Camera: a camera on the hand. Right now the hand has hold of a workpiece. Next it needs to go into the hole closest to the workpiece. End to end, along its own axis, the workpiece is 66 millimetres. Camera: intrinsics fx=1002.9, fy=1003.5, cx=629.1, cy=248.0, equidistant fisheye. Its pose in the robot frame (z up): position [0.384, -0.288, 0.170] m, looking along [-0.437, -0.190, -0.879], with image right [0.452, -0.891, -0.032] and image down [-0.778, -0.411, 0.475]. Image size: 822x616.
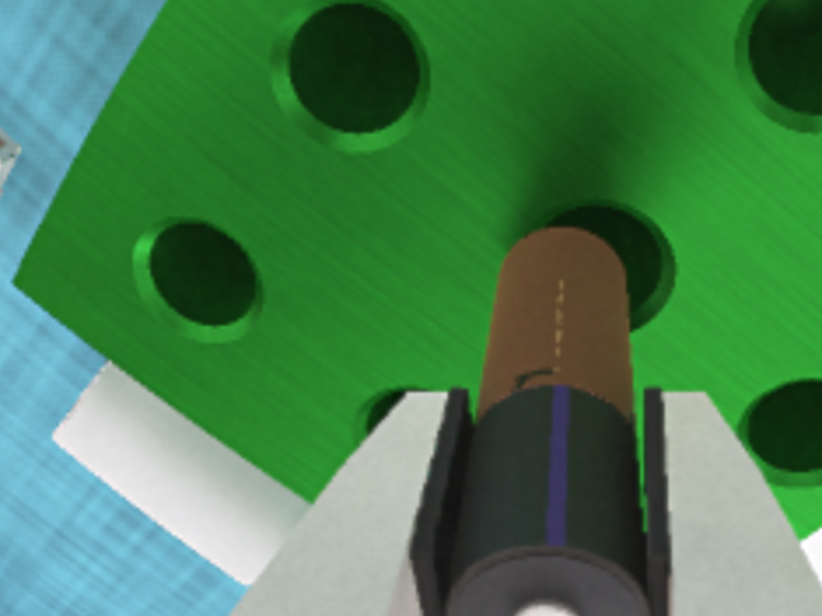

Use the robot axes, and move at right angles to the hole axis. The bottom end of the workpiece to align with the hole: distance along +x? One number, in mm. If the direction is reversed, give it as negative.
2.5
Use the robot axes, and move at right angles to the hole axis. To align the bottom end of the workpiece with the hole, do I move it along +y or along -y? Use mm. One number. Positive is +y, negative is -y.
-3.9
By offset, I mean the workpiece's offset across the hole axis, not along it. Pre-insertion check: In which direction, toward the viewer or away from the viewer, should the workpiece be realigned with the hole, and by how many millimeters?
Toward the viewer, 1.2 mm
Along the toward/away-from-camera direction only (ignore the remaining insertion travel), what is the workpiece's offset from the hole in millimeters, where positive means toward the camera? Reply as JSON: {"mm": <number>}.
{"mm": -1.2}
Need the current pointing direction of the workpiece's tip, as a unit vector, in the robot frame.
[-0.08, 0.04, -1.00]
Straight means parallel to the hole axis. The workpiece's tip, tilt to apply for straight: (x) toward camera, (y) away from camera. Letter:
x
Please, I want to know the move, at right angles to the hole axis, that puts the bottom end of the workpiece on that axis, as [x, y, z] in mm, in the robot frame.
[2.5, -3.9, 0.0]
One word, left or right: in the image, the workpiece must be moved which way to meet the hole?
right
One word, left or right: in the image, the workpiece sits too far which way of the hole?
left
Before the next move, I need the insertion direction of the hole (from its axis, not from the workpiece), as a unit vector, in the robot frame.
[0.00, 0.00, -1.00]
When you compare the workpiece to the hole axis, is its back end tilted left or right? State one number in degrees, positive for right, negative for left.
3.4
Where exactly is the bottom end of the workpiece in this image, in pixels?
(562, 284)
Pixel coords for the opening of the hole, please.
(596, 271)
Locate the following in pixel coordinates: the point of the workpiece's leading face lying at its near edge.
(570, 226)
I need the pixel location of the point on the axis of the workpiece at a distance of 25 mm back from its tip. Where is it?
(557, 379)
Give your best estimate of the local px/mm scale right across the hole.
6.9
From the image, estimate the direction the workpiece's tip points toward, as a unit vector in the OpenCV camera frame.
[-0.04, -0.43, 0.90]
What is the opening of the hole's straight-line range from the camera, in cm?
14.6 cm
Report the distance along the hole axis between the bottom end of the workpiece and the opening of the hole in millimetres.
3.1 mm
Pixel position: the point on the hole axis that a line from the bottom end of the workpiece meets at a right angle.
(594, 281)
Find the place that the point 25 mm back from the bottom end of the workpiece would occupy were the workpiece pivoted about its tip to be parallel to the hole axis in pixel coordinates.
(544, 387)
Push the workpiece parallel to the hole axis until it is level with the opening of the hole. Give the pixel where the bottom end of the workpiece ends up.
(564, 273)
